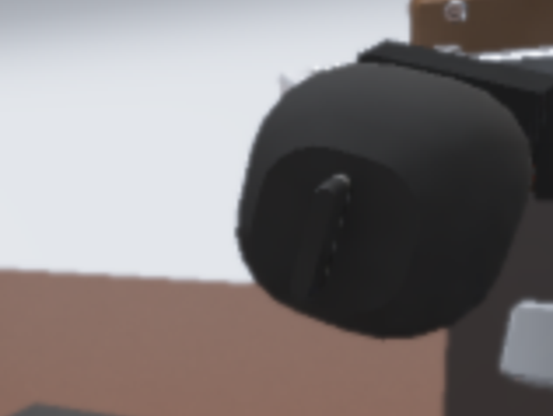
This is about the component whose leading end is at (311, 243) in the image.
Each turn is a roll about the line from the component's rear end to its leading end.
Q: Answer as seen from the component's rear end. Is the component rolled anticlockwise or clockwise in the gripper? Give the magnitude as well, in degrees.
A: 18.8° anticlockwise
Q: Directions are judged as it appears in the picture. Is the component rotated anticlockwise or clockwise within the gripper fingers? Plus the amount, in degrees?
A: 18.8° clockwise
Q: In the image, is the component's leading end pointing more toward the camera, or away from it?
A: toward
